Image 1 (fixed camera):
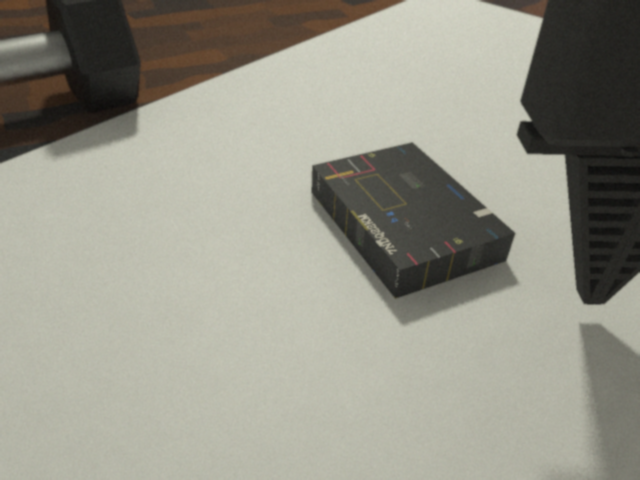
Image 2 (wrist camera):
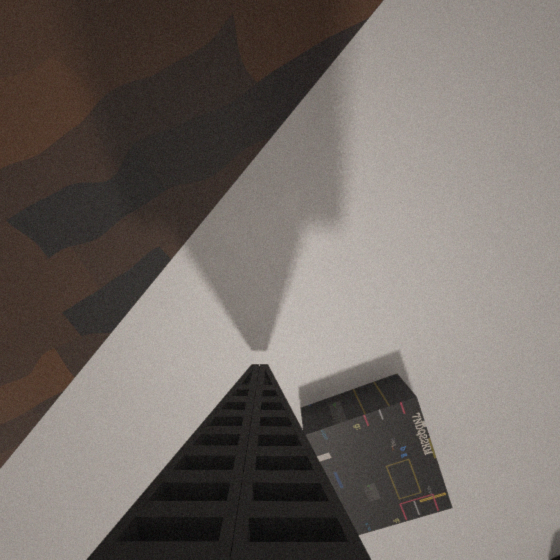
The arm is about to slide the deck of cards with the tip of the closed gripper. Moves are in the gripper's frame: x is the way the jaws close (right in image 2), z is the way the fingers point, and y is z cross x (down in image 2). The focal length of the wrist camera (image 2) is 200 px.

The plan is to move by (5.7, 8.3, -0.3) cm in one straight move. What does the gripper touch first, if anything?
The deck of cards

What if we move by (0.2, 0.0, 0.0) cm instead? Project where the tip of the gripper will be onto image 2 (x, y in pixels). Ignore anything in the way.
(264, 371)

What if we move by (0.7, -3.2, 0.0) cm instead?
(273, 312)
